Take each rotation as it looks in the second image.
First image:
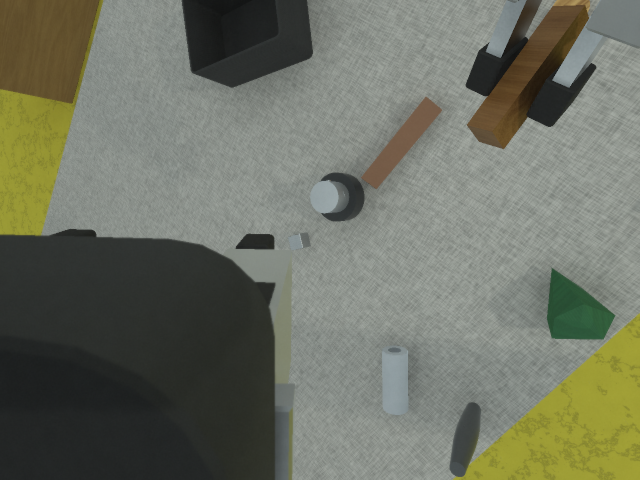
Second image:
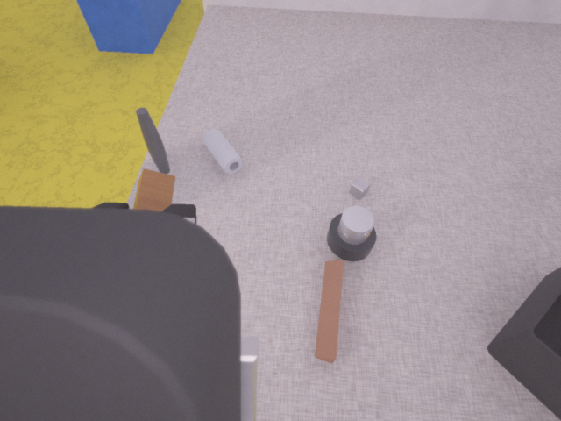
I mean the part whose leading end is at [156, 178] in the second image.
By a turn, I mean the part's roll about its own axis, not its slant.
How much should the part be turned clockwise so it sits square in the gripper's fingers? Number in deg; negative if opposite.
-29
